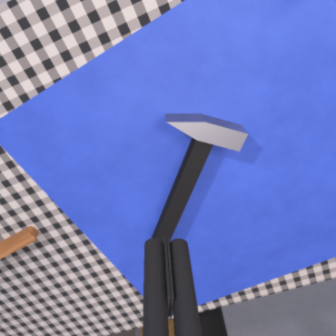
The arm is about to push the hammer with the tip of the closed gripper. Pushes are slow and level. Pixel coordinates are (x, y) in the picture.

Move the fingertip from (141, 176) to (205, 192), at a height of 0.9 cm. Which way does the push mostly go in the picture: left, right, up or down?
right

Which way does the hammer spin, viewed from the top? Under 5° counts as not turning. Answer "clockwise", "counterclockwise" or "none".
counterclockwise
